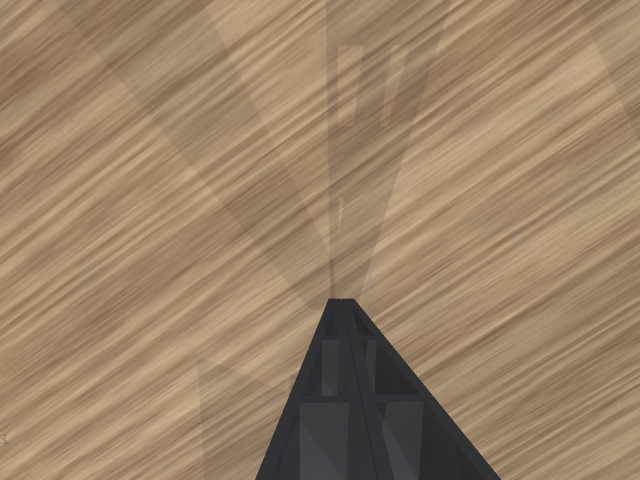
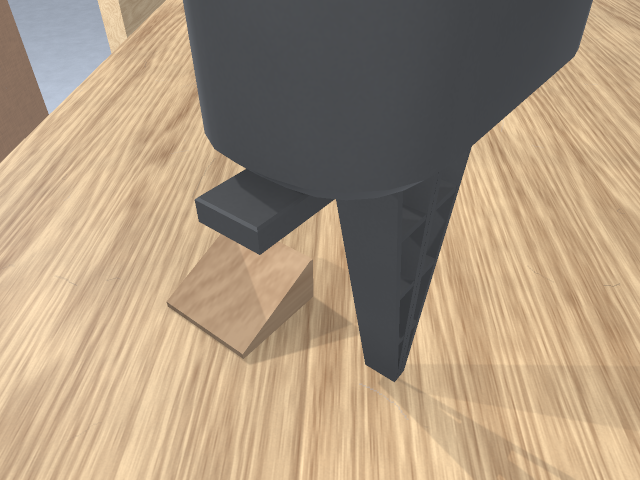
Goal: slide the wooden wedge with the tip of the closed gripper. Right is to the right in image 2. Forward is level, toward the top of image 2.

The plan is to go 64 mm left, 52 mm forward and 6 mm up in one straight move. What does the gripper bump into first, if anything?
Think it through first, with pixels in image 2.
Path of the gripper's tip: [384, 367] to [232, 265]
Height above the table: 5 mm to 10 mm
After 41 mm, a finger hits the wooden wedge at [295, 281].
Answer: The wooden wedge
